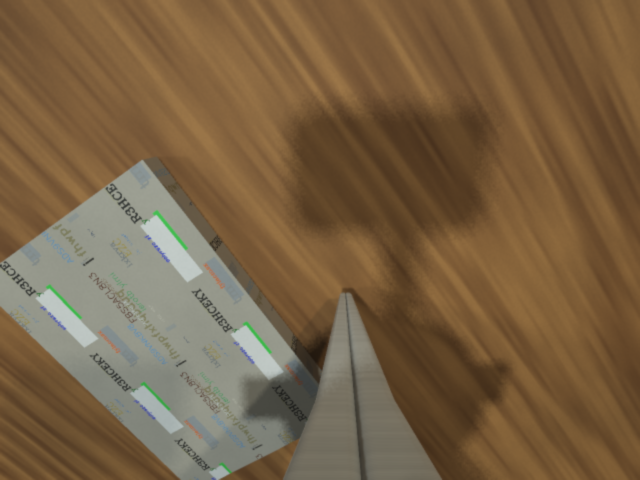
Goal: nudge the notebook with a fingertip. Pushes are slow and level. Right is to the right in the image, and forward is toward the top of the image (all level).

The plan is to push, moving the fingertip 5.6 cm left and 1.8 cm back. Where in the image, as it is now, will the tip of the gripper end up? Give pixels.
[212, 335]

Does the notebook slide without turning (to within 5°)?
Yes

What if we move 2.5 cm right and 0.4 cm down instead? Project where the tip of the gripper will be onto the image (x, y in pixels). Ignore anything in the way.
[404, 293]

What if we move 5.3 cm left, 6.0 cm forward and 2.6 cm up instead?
[174, 152]
